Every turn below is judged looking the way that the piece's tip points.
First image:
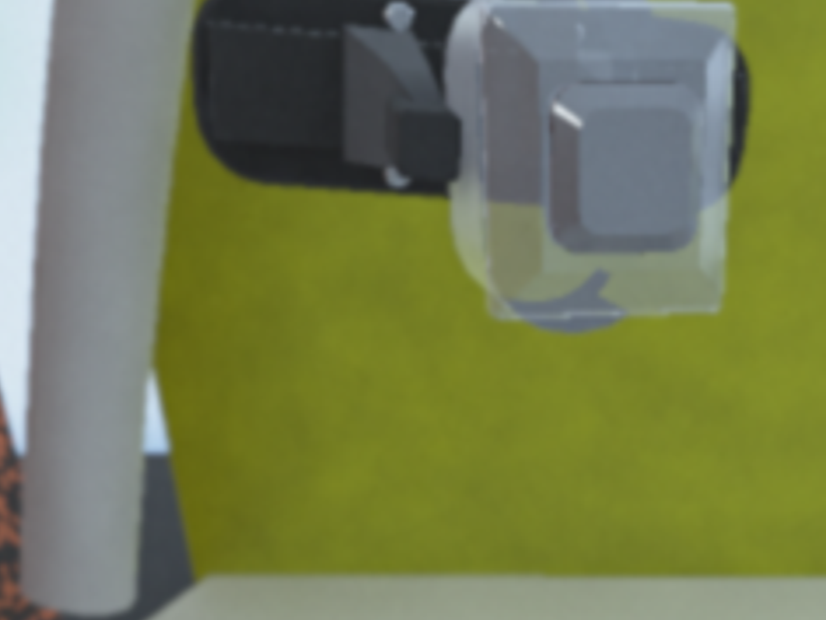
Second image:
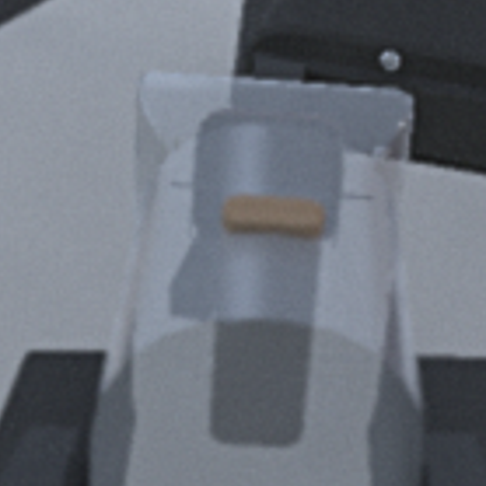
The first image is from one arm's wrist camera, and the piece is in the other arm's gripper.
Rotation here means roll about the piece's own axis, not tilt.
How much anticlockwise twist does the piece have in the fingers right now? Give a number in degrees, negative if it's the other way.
-5
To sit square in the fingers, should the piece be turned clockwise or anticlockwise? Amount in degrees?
Anticlockwise, 5°
